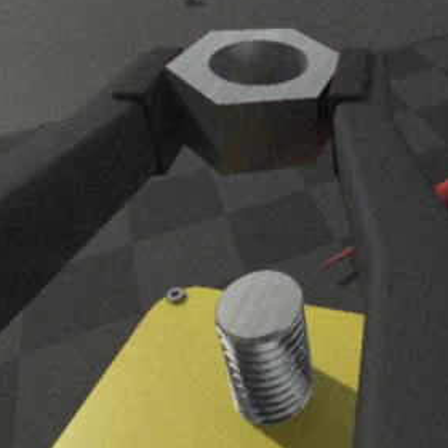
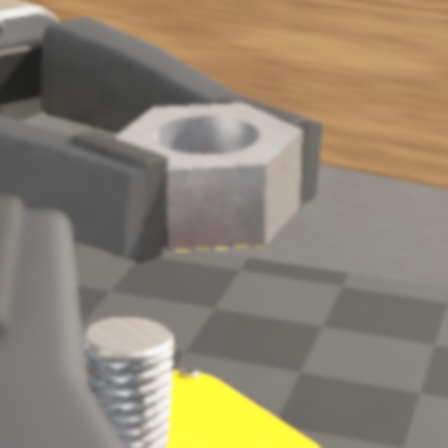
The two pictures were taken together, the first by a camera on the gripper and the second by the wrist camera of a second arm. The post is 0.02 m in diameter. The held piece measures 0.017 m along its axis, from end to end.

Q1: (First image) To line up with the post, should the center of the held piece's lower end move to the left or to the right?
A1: left
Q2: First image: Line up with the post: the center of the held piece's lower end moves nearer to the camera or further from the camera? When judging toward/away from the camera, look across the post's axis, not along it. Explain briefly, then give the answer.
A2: The first image: lower end at [260, 127], post at [258, 302]
The second image: lower end at [207, 214], post at [128, 334]
Let g be the gap along the axis, d the offset away from the first image's camera, and s the offset to the right in the first image
s ≈ 6.5 mm
In the first image it looks 36.3 mm out along the axis: 0.66 g + 0.75 d - 0.03 s = 36.3
In the second image it looks 24.7 mm out along the axis: 0.91 g - 0.18 d - 0.38 s = 24.7
Solving: g = 33.6 mm, d = 19.1 mm
Answer: nearer
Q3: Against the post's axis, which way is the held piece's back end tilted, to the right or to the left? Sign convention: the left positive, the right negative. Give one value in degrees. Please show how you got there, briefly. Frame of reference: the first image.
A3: Lower end at [260, 127]
10 mm back along its center line: [260, 89]
If it were straight, that would be at [255, 89]
The difference has a component of 4.8 px to the right
At about 4.74 px/mm, that's 4.8 / 4.74 = 1.0 mm
Its back end leans asin(1.0 / 10) = 6° that way, so its lower end points to the left
Answer: -6
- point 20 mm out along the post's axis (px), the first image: [246, 236]
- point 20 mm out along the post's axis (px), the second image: [133, 248]
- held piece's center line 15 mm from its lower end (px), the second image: [207, 144]
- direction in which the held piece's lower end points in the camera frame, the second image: [0.03, 0.89, 0.45]
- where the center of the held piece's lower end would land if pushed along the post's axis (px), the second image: [196, 365]
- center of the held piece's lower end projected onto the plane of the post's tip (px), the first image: [277, 236]
